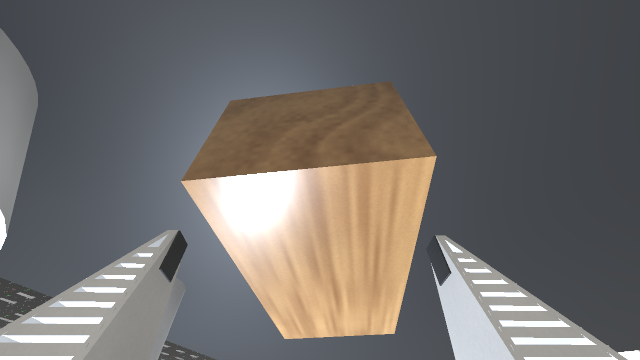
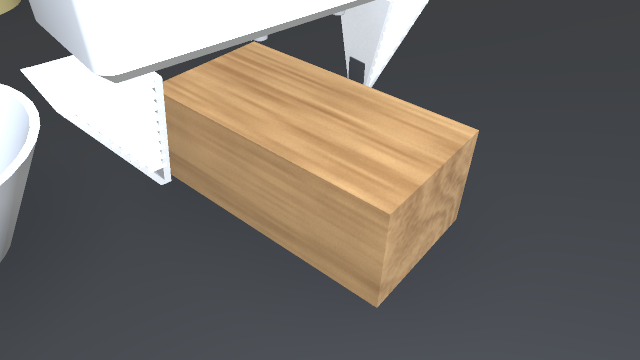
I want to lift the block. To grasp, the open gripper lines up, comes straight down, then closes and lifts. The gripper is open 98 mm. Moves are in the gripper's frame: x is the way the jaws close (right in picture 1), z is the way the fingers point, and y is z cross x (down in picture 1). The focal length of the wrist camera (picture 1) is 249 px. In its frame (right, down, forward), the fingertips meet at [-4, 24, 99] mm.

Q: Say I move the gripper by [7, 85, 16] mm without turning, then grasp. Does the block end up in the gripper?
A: No.

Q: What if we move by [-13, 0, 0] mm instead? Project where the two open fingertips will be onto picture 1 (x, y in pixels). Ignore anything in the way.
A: [150, 237] and [398, 241]

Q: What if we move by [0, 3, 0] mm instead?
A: [186, 242] and [427, 246]

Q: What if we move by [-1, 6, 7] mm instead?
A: [193, 232] and [418, 237]
